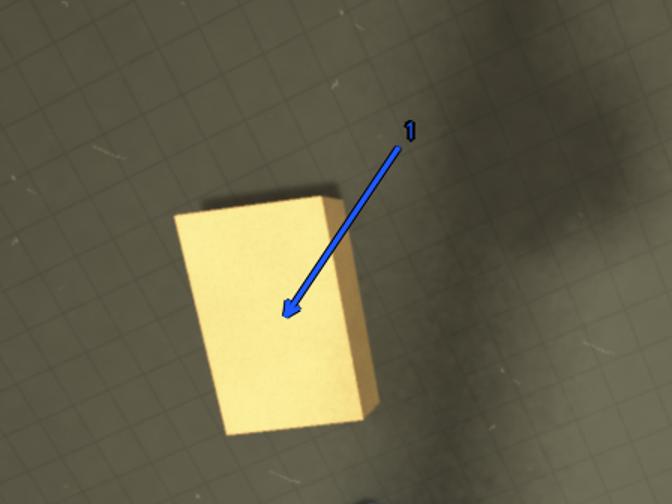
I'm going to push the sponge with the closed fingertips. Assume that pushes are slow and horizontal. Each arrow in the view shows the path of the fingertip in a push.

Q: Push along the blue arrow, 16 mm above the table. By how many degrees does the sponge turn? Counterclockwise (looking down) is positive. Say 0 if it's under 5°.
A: 18
